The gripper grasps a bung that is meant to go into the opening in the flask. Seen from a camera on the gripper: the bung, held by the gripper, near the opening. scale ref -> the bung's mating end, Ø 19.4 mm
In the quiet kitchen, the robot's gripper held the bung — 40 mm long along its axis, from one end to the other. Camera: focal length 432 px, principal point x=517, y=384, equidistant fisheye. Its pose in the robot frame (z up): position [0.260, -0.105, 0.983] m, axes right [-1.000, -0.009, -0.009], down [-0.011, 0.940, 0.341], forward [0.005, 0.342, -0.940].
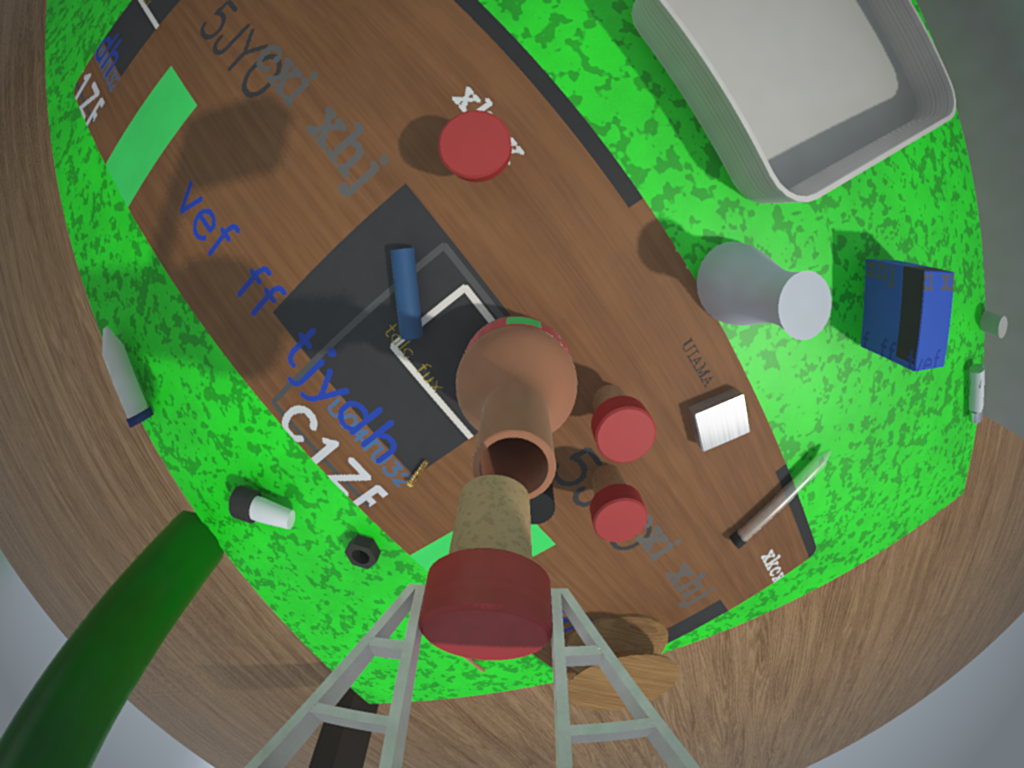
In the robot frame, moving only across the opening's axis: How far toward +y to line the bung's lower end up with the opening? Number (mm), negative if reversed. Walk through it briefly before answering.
Move to the right ≈ 4.6 mm, along [-1.00, 0.06, 0.00]
Move away from the viewer ≈ -1.1 mm, along [0.06, 1.00, 0.00]
y: 4.6 × 0.06 + -1.1 × 1.0 = -0.8 mm
Answer: -0.8
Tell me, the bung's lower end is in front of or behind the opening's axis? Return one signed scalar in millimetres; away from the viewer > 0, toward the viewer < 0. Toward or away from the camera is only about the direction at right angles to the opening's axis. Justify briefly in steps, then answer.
Tip at x=494, y=499, opening at x=513, y=468
Gap along the axis ≈ 14.9 mm
Pushed straight in, it lands at x=497, y=470
Its miss has a component of 3.2 px away from the viewer
Scale that way ≈ 2.93 px/mm
Offset = 3.2 / 2.93 = 1.1 mm
Answer: 1.1
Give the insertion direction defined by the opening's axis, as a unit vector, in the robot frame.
[0.00, 0.00, -1.00]
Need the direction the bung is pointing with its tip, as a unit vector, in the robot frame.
[0.00, -0.20, -0.98]
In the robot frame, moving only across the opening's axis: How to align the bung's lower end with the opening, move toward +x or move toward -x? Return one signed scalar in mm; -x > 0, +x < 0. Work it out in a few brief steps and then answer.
Move to the right ≈ 4.6 mm, along [-1.00, 0.06, 0.00]
Move away from the viewer ≈ -1.1 mm, along [0.06, 1.00, 0.00]
x: 4.6 × -1.0 + -1.1 × 0.06 = -4.7 mm
Answer: 4.7
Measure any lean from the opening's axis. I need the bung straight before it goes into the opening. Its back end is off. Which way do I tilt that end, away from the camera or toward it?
Toward the camera.
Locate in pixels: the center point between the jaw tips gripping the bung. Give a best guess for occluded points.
x=488, y=594
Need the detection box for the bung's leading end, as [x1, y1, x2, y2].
[460, 474, 529, 521]
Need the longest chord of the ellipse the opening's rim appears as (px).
69 px
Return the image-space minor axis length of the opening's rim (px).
59 px
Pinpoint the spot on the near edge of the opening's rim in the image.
x=516, y=437
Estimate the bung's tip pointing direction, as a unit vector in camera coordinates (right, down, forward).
[0.01, -0.53, 0.85]
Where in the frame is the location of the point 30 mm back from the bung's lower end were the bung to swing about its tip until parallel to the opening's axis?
x=486, y=581
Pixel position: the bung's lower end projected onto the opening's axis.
x=512, y=497
